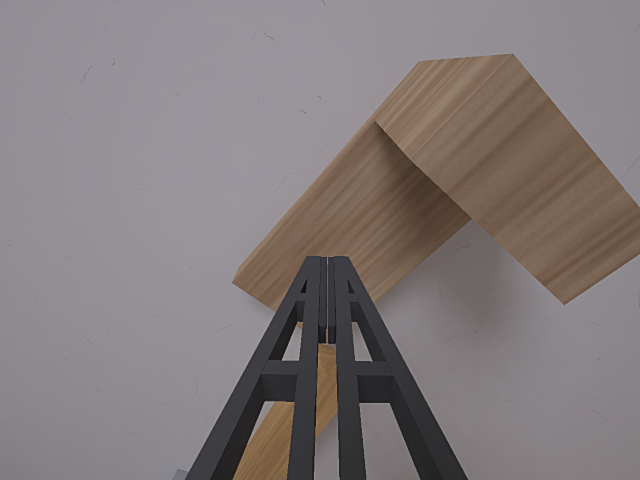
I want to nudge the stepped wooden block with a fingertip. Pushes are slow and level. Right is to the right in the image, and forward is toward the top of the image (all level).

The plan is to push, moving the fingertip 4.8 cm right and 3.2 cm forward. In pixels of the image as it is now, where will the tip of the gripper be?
(517, 158)

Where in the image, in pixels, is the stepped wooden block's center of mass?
(412, 201)

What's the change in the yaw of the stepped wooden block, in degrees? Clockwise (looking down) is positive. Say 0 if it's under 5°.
10
